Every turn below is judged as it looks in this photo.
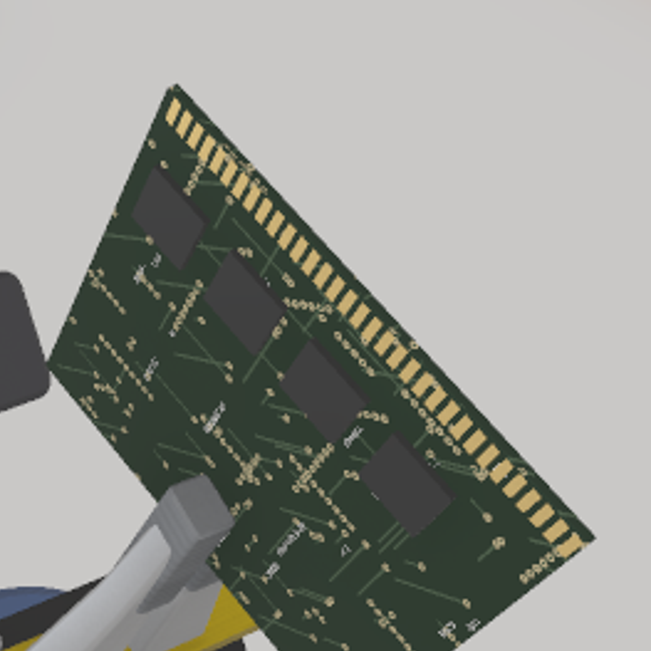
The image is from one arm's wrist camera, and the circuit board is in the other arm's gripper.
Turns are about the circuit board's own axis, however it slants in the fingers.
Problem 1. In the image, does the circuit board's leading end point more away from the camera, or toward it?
Toward

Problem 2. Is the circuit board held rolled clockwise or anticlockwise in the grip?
Anticlockwise

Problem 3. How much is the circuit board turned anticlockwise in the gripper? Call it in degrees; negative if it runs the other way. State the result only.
10
